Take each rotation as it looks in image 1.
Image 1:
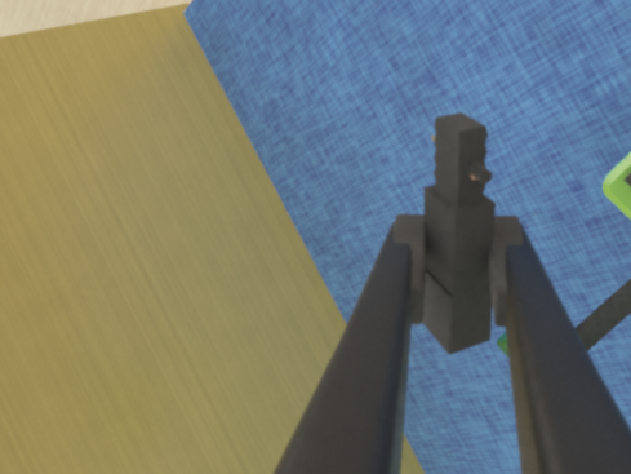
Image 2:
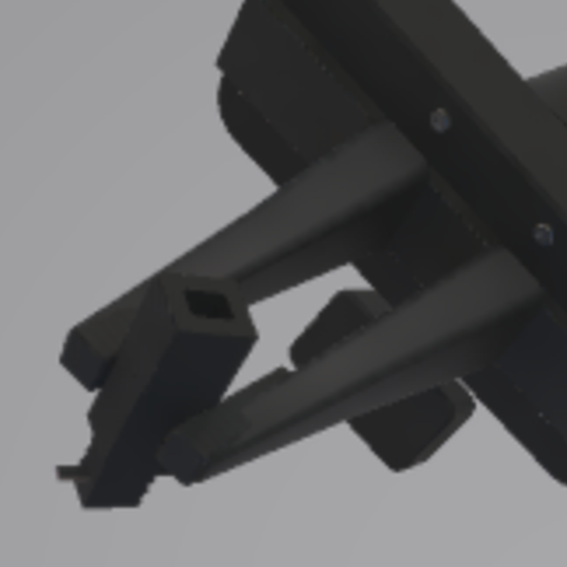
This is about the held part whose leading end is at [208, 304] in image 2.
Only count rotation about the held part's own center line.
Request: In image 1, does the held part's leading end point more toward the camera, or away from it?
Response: Away

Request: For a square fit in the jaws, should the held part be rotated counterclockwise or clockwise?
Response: Clockwise
